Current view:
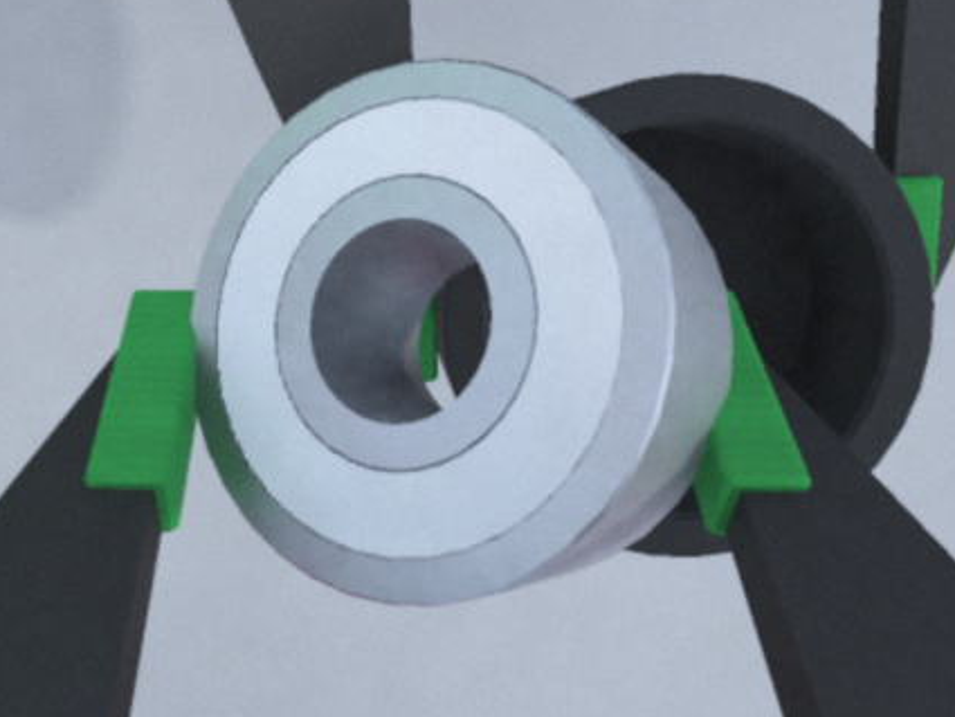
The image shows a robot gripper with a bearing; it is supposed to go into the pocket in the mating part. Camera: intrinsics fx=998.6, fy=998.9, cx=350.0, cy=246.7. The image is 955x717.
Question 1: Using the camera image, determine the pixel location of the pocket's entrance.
(689, 320)
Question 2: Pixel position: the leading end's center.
(494, 343)
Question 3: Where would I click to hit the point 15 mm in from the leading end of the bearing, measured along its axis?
(416, 324)
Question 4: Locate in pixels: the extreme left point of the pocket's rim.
(490, 320)
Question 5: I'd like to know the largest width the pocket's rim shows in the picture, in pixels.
402 px
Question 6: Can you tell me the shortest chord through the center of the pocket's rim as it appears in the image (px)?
387 px
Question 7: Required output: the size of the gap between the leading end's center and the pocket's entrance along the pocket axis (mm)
14 mm
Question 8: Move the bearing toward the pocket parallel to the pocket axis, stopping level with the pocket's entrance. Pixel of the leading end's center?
(476, 319)
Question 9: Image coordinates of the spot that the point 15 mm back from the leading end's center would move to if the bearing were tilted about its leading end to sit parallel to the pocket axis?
(520, 379)
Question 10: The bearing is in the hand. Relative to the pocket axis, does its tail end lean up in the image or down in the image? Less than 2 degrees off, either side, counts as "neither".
Up
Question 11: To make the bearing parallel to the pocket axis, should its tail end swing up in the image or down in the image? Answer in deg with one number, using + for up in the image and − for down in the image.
-14
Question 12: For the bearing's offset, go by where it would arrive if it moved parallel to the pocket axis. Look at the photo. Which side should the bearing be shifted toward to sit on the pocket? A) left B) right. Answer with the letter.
B
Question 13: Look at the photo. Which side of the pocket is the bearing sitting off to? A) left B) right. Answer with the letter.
A
